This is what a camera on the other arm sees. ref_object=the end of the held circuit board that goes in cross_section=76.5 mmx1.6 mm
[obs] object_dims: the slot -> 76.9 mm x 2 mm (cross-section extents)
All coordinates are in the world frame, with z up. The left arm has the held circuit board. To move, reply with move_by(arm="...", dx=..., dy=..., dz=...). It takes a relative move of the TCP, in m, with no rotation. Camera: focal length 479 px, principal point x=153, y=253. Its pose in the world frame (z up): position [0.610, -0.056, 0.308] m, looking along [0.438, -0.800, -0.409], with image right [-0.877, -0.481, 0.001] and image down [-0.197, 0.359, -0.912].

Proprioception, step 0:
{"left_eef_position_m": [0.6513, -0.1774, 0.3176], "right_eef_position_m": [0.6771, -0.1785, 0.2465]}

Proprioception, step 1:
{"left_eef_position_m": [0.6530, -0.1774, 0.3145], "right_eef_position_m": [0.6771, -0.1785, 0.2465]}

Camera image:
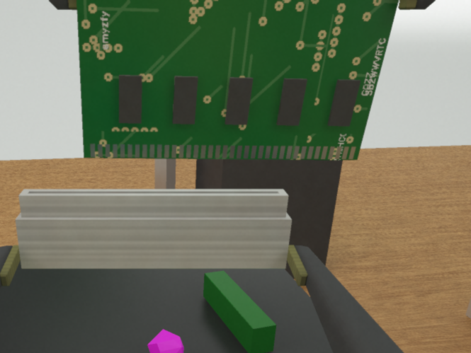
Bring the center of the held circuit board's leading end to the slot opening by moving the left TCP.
move_by(arm="left", dx=0.0215, dy=0.0007, dz=-0.0128)
